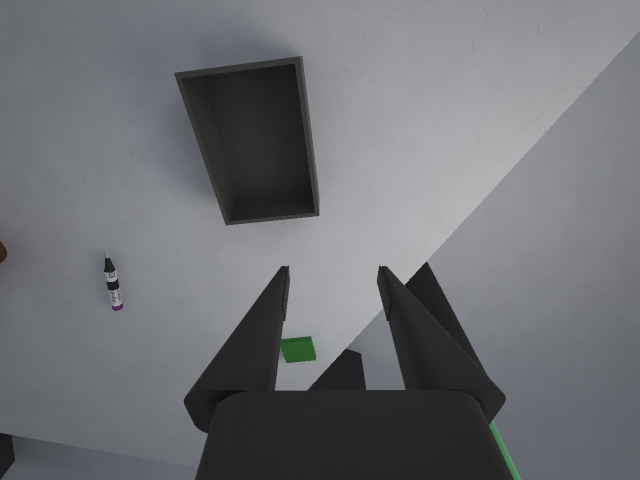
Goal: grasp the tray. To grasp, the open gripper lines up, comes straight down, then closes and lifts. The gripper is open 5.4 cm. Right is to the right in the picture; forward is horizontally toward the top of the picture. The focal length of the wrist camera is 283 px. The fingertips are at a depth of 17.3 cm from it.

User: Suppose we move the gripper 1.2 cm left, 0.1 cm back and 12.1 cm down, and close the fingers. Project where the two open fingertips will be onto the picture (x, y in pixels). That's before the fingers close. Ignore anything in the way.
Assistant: (287, 193) and (343, 193)

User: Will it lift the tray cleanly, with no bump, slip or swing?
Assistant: Yes
